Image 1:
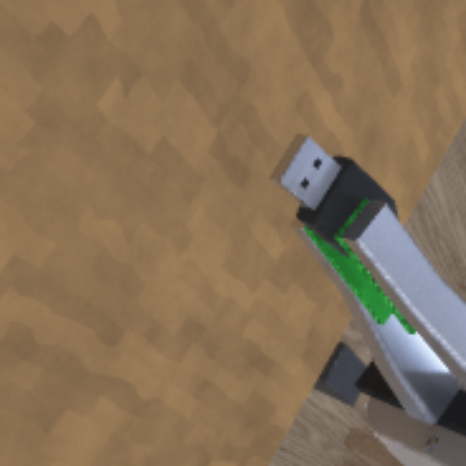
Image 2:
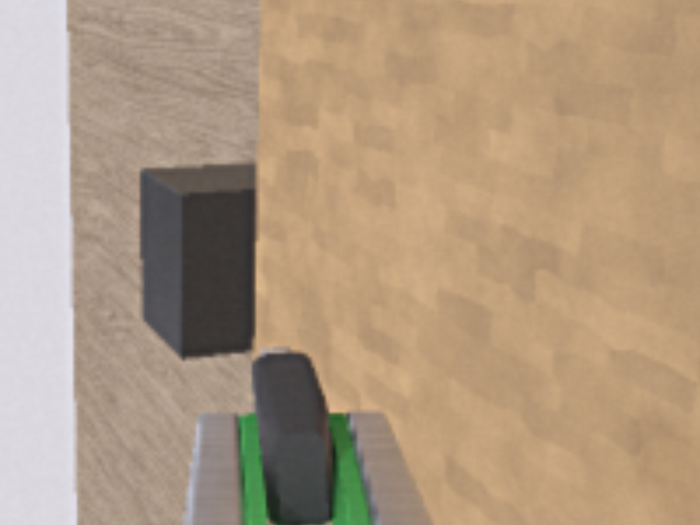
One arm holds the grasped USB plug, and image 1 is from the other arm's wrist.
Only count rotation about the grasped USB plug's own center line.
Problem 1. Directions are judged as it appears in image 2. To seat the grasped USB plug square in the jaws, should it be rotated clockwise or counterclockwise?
clockwise
